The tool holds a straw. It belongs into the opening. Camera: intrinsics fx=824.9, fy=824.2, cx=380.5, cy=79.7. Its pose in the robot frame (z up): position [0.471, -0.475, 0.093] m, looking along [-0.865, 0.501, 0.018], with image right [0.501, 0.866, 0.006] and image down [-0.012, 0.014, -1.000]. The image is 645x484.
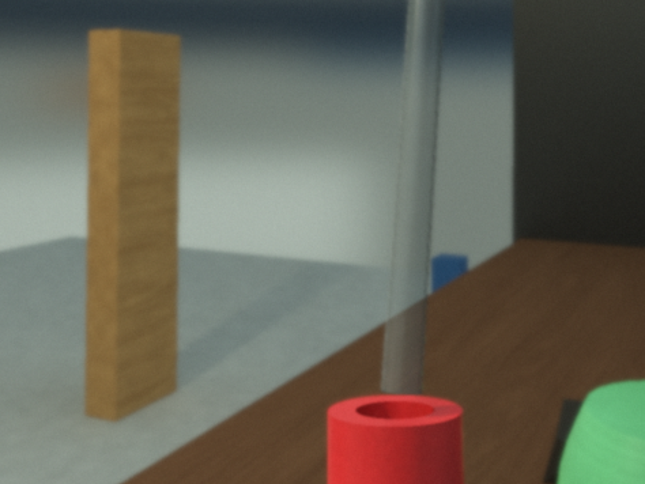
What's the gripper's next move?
Tilt the straw's tail end 5° left and 4° to the near side, pivoting on its tip. Move the straw 2 mm to the far side. Then push it straight in.

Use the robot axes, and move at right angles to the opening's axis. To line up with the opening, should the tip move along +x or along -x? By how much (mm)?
-x, 2 mm

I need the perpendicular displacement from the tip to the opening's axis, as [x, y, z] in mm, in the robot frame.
[-2.4, 0.6, -0.4]

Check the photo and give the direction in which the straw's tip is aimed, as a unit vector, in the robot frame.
[0.15, -0.17, -0.97]

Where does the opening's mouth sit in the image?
[395, 409]

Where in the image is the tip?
[401, 391]

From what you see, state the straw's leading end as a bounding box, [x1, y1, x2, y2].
[381, 388, 421, 394]

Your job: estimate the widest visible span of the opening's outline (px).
79 px

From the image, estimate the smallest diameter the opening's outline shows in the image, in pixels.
18 px

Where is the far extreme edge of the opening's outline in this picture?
[395, 400]

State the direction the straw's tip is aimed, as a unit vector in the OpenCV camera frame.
[-0.07, 0.97, -0.23]

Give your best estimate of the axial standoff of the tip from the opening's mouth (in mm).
2 mm

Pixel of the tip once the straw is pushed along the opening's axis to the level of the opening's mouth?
[401, 415]

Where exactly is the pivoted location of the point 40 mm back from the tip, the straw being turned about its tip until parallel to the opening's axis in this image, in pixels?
[396, 22]
